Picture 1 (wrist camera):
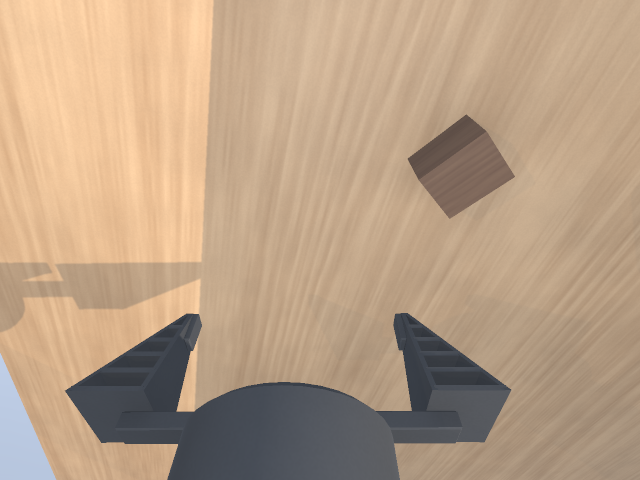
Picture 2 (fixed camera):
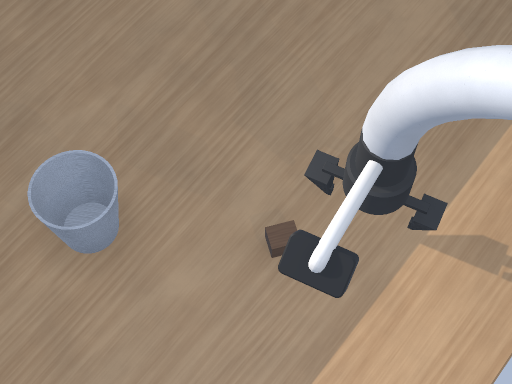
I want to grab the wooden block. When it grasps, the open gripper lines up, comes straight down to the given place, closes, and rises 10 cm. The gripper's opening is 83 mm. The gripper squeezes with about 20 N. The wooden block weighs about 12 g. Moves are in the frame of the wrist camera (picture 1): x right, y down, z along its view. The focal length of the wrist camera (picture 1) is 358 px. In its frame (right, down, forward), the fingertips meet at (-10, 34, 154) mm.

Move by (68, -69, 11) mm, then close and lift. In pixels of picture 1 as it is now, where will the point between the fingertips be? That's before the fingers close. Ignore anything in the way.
(447, 164)

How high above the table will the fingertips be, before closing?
9 mm

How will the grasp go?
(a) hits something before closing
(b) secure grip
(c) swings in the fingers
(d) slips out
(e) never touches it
b

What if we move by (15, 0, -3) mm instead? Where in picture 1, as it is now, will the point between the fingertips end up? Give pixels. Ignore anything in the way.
(332, 320)

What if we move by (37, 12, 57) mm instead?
(366, 317)
